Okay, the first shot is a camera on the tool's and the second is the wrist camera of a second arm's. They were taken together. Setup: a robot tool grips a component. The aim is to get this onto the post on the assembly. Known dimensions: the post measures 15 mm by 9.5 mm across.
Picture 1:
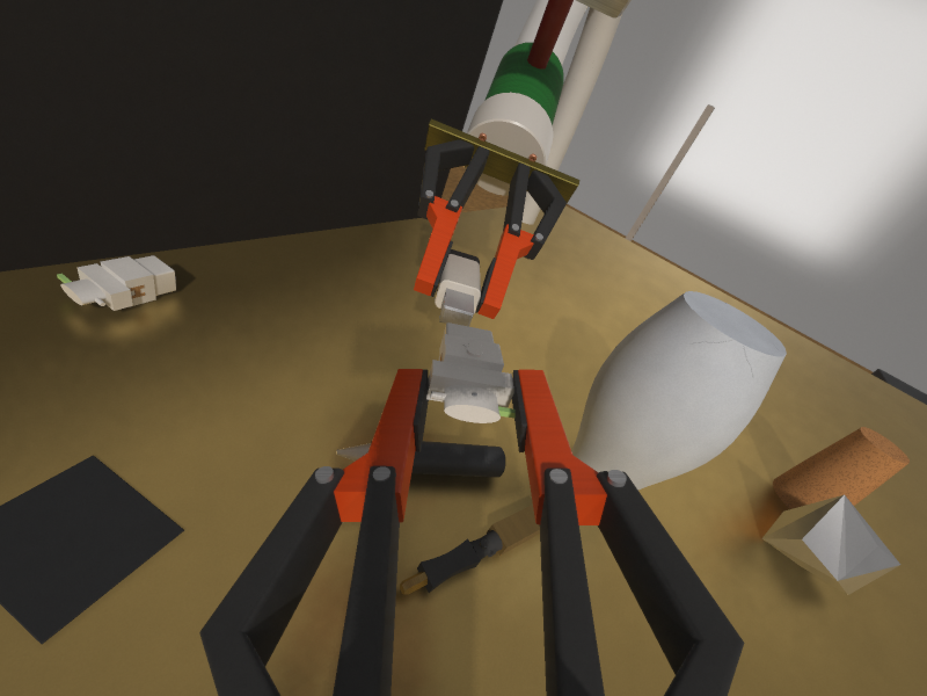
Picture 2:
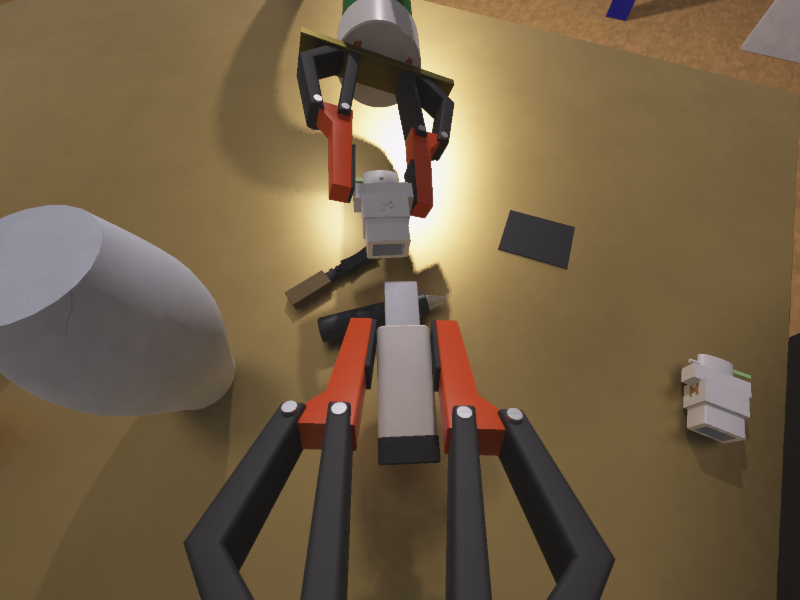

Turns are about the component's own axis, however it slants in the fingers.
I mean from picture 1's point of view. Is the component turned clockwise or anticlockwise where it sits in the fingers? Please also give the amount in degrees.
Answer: Clockwise, 14 degrees
